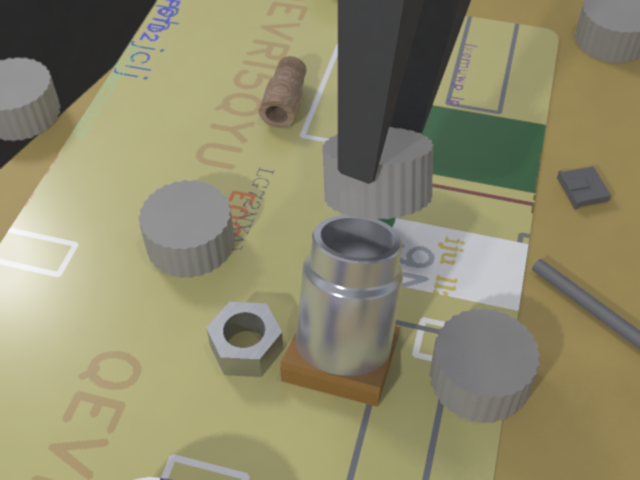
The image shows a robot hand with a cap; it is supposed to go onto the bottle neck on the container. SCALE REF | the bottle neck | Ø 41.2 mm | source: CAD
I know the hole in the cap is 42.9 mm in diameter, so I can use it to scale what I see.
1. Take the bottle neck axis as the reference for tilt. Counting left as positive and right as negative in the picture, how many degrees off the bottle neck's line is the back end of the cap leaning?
8°

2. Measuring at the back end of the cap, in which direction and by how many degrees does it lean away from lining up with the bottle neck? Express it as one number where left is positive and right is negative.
+8°

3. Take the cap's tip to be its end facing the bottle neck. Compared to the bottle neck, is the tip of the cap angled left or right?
Right.

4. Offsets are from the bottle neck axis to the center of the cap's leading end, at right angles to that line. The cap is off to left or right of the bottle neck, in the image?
Right

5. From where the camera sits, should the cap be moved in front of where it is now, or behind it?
in front

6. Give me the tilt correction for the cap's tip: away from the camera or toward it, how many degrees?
Away from the camera, 5°

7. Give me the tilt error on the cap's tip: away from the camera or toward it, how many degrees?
Toward the camera, 5°
